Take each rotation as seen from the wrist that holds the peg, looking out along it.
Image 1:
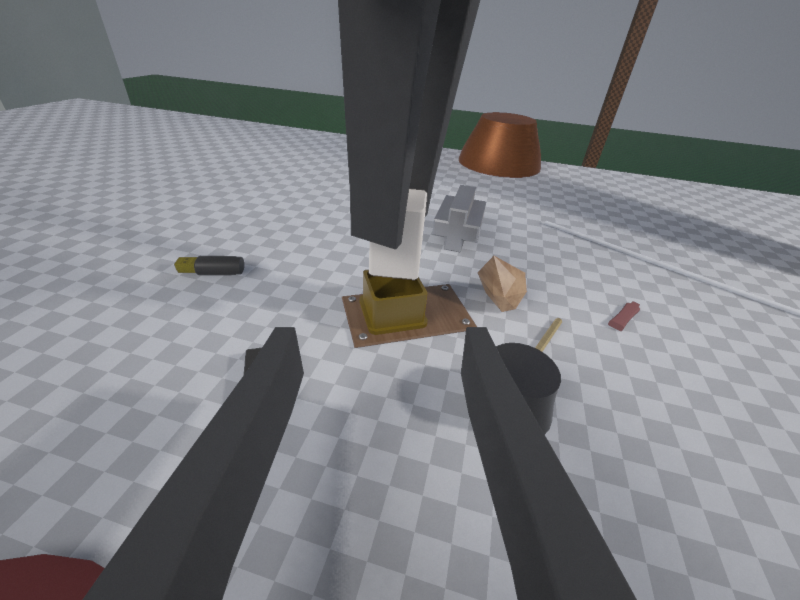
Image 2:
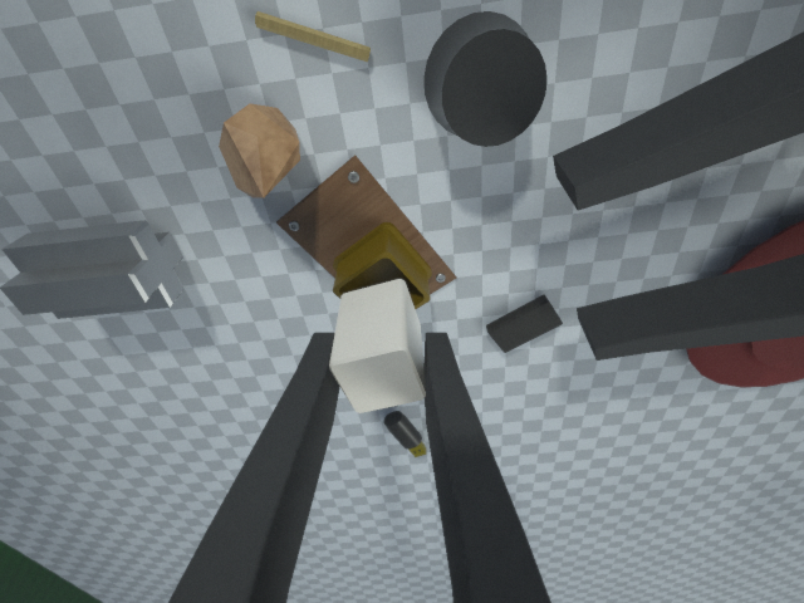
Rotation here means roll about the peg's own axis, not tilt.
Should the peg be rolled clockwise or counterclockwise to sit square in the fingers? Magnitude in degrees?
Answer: clockwise, 17°
